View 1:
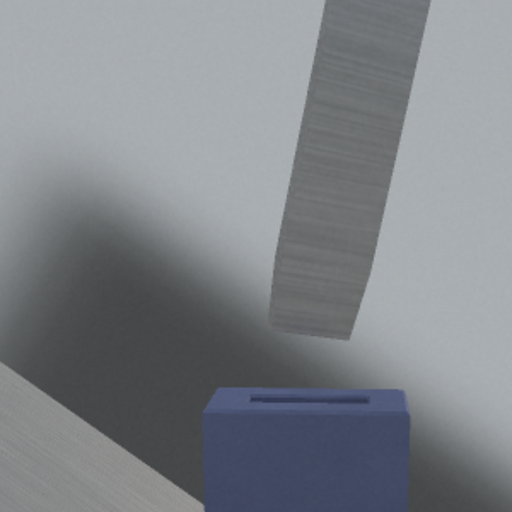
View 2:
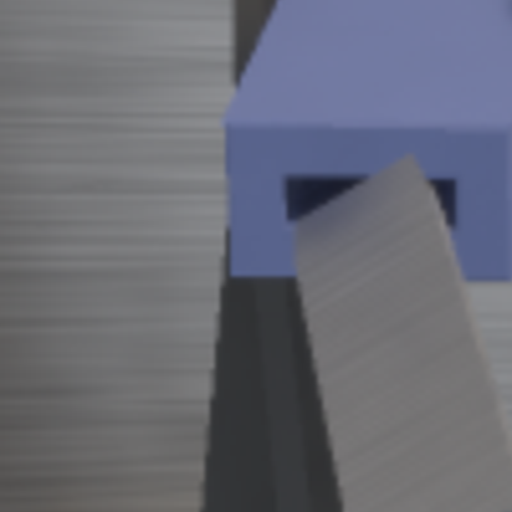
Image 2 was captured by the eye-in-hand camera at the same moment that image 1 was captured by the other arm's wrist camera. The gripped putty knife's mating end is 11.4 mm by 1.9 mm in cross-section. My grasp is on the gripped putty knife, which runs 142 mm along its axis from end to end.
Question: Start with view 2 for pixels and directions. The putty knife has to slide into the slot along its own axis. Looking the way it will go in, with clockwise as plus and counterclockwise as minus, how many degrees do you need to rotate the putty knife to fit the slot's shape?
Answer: +29°
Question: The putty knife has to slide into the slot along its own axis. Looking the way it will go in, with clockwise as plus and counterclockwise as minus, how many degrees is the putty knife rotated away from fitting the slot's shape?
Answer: -29°
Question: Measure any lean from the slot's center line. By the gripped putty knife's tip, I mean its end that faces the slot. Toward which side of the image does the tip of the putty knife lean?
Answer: Left
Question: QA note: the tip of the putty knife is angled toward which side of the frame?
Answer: Left
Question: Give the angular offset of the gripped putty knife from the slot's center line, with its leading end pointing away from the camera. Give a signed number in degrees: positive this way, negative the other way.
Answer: 4
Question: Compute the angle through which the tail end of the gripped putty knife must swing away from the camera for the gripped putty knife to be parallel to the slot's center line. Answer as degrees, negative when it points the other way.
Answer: 4
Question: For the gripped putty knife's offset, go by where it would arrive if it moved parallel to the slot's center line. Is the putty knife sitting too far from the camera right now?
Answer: No
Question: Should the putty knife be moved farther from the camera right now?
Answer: Yes
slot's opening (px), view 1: x=308, y=398
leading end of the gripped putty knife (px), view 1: x=308, y=334
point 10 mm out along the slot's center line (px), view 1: x=308, y=310
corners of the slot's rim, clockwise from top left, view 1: x=251, y=394, x=367, y=396, x=367, y=403, x=248, y=401
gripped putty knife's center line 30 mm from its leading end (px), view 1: x=366, y=61
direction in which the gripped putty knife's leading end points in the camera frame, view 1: [-0.20, 0.94, 0.28]
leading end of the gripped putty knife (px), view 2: x=356, y=192
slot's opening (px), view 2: x=369, y=202
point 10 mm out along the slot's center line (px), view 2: x=355, y=248
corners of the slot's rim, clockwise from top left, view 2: x=283, y=176, x=454, y=180, x=455, y=228, x=285, y=224
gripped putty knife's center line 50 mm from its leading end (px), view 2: x=423, y=453
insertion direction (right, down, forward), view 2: [0.04, -0.47, 0.88]
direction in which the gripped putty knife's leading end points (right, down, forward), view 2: [-0.16, -0.46, 0.87]
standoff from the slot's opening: 6.8 mm
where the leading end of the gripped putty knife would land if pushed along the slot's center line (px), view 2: x=366, y=162
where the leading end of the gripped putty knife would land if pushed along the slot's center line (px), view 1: x=308, y=393
